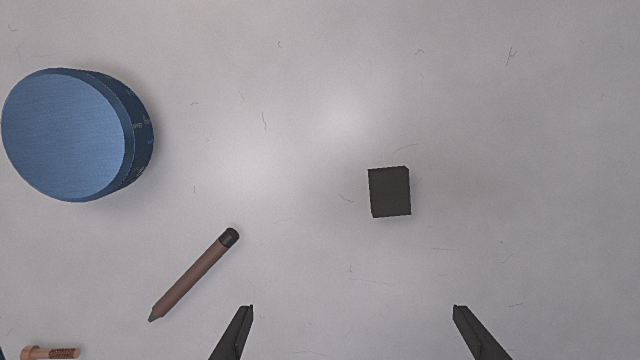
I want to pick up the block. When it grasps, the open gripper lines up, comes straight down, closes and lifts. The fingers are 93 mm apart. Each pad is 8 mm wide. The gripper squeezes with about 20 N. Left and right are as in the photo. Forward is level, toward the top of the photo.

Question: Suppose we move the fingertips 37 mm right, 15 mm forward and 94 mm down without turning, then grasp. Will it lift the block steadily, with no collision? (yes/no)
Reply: no

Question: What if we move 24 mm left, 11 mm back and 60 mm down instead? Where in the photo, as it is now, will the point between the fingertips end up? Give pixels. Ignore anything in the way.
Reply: [308, 273]

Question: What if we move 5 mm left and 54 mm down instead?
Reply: [338, 262]

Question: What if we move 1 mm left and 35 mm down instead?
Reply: [347, 277]

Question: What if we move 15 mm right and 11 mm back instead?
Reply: [384, 332]

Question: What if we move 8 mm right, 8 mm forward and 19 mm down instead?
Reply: [365, 278]

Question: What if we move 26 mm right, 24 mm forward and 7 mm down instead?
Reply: [408, 257]

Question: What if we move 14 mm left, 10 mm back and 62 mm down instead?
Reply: [323, 271]

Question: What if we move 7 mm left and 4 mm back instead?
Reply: [336, 319]
